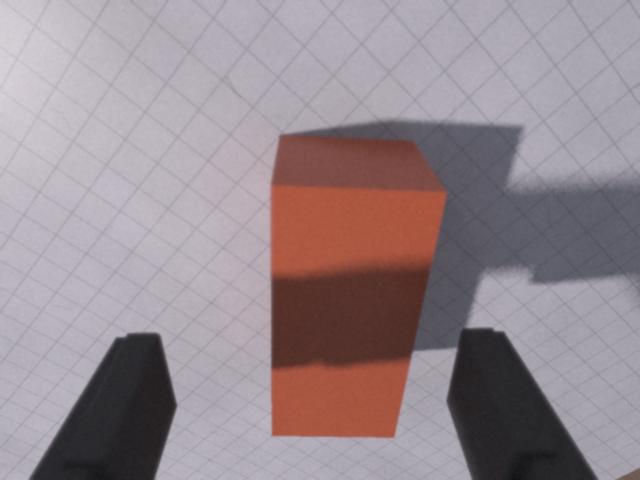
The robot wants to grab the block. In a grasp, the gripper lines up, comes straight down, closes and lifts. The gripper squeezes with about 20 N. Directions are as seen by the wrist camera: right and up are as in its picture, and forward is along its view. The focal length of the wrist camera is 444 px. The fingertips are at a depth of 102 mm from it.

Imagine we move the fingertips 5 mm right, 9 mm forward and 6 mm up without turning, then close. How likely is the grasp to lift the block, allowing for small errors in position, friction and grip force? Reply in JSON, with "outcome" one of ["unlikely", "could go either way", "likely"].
{"outcome": "could go either way"}
